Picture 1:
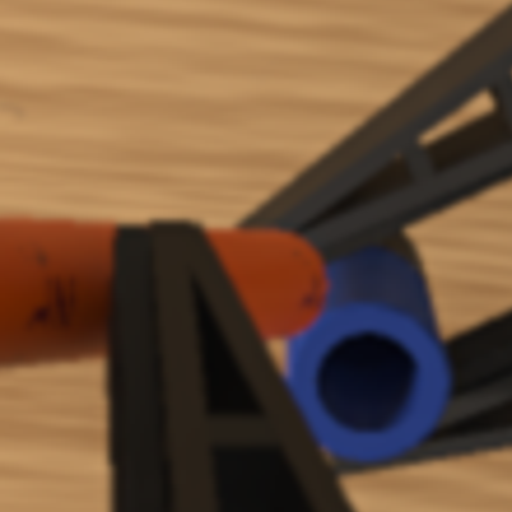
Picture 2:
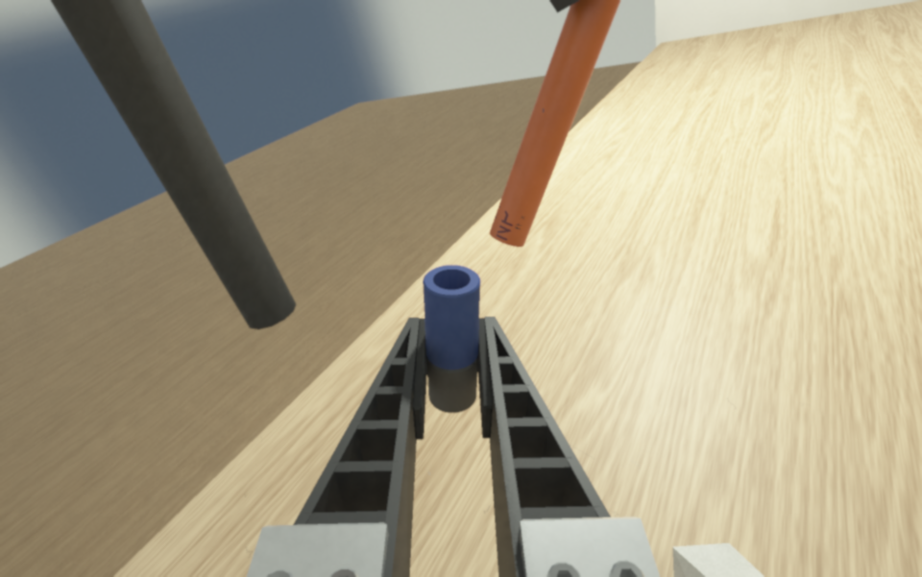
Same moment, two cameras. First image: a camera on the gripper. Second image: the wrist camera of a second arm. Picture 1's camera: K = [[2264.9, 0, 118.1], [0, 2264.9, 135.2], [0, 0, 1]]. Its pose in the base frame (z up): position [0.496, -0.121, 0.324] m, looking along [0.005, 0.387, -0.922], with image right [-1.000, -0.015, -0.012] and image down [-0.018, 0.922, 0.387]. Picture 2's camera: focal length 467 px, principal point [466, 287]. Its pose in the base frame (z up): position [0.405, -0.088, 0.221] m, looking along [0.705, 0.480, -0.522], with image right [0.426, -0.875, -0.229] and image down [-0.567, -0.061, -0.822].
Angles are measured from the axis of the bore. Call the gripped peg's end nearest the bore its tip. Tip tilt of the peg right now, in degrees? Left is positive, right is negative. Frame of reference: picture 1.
-15°

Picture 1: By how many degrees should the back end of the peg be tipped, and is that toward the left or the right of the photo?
15°, toward the right.

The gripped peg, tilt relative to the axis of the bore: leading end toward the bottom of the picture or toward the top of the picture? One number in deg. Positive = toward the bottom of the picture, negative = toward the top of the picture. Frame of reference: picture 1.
12

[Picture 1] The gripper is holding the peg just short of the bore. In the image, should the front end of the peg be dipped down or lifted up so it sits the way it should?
up

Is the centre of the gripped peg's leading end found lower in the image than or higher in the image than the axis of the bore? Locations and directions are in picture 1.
Higher

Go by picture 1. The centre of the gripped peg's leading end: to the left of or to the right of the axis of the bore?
Left

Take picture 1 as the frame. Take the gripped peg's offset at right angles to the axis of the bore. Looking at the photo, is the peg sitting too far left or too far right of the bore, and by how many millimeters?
Too far left, 7.3 mm

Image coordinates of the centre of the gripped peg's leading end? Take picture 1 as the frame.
[274, 285]

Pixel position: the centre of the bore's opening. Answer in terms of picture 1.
[368, 382]

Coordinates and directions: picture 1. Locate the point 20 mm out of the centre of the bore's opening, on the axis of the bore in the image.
[377, 460]

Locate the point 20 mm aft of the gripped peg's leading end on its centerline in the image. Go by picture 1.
[190, 287]

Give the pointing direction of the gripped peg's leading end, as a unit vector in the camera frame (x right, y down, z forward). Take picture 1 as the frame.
[0.34, 0.05, 0.94]

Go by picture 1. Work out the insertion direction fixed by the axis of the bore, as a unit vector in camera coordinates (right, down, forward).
[0.08, -0.16, 0.98]

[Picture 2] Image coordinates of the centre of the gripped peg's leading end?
[506, 238]

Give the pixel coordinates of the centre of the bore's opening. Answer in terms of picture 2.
[451, 279]

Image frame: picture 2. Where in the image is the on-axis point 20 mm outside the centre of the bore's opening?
[450, 193]

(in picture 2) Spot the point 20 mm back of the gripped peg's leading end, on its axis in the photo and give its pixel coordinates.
[541, 146]

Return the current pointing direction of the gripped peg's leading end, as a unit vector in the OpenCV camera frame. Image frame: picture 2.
[-0.31, 0.86, 0.40]

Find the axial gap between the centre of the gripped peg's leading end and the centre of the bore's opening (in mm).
8.6 mm

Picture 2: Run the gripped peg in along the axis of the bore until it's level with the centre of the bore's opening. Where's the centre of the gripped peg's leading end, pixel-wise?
[504, 272]

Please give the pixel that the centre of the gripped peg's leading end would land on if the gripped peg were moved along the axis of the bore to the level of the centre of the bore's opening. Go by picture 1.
[275, 260]
